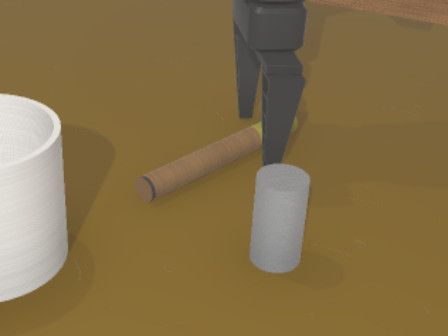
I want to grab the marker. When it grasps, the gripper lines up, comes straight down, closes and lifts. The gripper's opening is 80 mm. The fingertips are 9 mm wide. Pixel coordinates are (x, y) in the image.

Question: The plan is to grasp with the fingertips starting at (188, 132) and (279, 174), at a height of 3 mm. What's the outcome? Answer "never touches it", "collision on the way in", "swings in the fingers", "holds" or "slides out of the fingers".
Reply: holds
